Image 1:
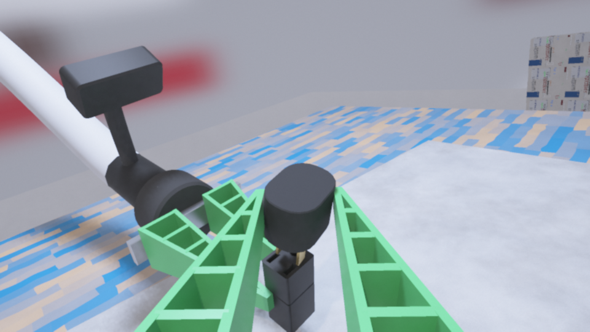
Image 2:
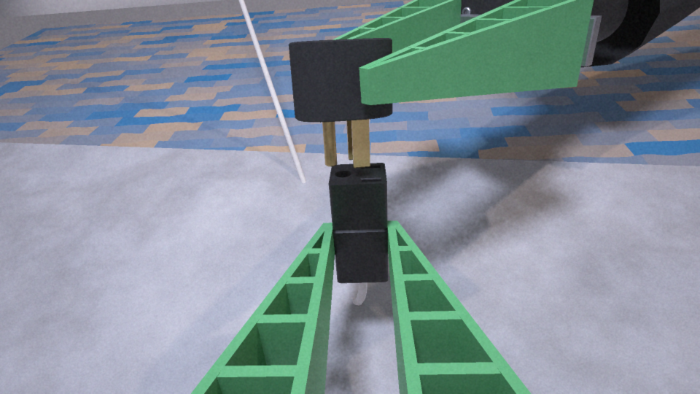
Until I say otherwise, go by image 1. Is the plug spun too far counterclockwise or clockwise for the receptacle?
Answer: Counterclockwise
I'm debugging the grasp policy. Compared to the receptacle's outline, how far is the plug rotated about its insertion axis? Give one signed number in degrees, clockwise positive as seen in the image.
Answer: -11°
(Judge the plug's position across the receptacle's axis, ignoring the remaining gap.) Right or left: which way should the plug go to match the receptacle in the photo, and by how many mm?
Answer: Left, 4.1 mm
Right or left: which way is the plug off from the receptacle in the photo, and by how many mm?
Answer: Right, 4.1 mm
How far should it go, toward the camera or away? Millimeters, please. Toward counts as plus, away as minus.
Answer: +2.3 mm
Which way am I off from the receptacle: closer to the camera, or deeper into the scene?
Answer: Deeper into the scene.
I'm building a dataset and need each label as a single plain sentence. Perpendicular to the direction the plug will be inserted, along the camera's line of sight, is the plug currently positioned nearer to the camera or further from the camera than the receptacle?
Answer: It is positioned further from the camera.
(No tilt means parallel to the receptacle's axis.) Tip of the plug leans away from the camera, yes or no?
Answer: Yes
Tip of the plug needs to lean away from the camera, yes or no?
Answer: No
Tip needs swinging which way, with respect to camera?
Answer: Toward the camera.
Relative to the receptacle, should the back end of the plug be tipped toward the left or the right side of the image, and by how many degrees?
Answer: Toward the left side, 5 degrees
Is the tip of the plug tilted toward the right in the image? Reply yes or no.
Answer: no
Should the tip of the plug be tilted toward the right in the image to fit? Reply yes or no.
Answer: yes
